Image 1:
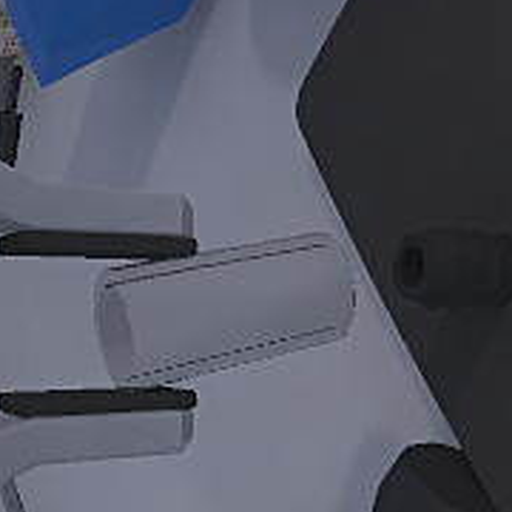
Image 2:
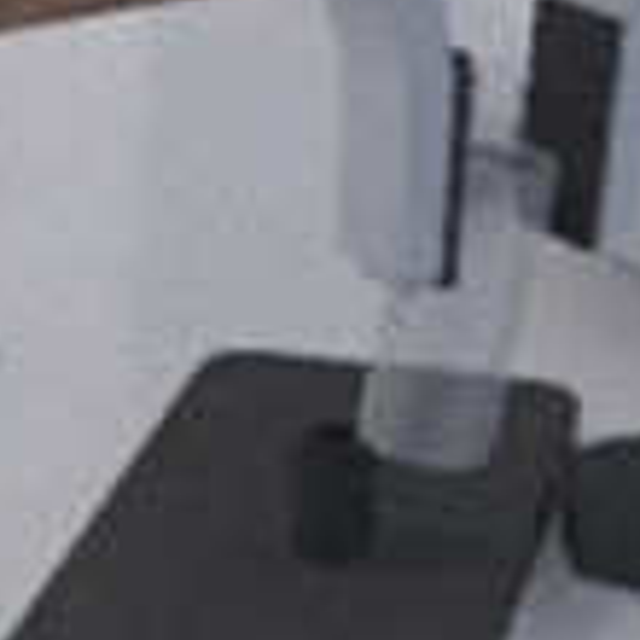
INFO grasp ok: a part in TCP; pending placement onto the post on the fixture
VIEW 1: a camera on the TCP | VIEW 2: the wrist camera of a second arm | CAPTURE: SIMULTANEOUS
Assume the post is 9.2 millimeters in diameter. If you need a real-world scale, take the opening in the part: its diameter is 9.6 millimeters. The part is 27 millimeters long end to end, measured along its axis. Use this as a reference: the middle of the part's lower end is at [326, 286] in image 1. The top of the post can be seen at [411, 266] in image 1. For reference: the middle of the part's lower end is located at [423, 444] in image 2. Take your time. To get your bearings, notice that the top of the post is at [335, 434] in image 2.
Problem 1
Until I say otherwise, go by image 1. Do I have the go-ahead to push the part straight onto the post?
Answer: Not yet. Swing the part's rear end 10.7° up in the image, pivoting on its leading end. Move the part 2.5 mm up in the image and 11.9 mm closer to the camera. Then slide it straight on.
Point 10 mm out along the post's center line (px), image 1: [335, 262]
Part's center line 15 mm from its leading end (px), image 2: [458, 287]
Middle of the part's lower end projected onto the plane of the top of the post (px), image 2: [421, 478]
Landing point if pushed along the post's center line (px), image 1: [351, 287]
